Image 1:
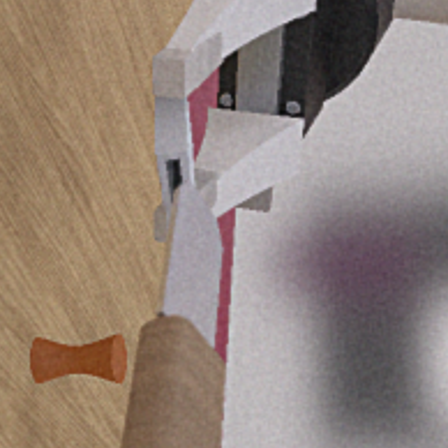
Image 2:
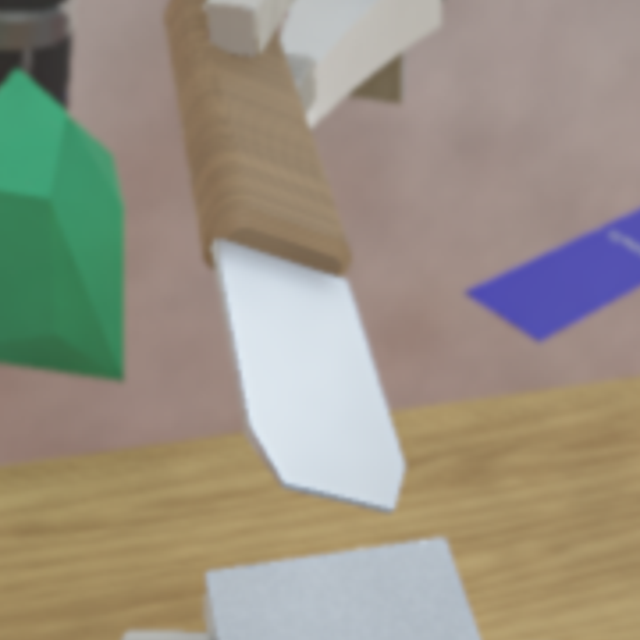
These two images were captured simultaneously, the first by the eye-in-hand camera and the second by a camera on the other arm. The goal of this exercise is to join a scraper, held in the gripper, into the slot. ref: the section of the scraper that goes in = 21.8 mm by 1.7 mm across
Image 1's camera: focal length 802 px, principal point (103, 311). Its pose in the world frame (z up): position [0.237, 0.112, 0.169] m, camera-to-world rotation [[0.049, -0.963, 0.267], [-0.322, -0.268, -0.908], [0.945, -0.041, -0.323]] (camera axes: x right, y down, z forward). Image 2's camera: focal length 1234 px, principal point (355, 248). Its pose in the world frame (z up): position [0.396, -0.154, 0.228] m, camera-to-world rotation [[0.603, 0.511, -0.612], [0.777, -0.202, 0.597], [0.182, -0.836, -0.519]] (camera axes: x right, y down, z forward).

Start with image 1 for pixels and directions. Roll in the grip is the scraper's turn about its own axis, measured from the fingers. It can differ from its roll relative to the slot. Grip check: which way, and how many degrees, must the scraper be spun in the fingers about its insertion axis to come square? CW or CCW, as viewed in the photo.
CW 32°

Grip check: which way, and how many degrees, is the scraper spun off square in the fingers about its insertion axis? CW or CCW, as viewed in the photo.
CCW 32°

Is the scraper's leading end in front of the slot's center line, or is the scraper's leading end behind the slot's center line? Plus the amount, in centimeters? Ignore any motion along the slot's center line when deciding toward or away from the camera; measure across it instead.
In front, 0.27 cm

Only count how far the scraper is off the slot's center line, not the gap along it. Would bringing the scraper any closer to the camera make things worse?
Yes

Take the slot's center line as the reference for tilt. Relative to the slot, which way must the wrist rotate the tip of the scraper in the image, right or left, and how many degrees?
Left, 7 degrees

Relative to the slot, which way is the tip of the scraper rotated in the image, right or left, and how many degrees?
Right, 7 degrees

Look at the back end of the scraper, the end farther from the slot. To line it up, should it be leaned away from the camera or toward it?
Away

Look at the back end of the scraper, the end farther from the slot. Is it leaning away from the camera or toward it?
Toward it

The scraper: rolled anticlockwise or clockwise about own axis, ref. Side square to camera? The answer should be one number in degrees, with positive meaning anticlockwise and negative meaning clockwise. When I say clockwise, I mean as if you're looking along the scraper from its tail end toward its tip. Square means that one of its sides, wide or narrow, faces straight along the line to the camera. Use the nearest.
34

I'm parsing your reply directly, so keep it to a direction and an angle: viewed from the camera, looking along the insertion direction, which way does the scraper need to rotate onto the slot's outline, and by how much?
clockwise 24°

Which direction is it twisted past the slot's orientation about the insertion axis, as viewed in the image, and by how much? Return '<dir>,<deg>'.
counterclockwise,24
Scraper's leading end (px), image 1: (201, 199)
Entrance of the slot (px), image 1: (177, 194)
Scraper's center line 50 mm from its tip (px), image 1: (183, 352)
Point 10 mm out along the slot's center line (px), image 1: (178, 220)
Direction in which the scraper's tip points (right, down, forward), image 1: [0.16, -0.74, 0.65]
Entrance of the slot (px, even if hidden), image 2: (324, 573)
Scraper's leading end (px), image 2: (338, 498)
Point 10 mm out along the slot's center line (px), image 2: (306, 504)
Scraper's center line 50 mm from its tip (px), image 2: (277, 253)
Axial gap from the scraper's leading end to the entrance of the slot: 0.57 cm
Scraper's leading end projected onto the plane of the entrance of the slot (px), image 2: (349, 538)
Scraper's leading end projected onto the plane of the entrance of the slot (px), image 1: (200, 184)
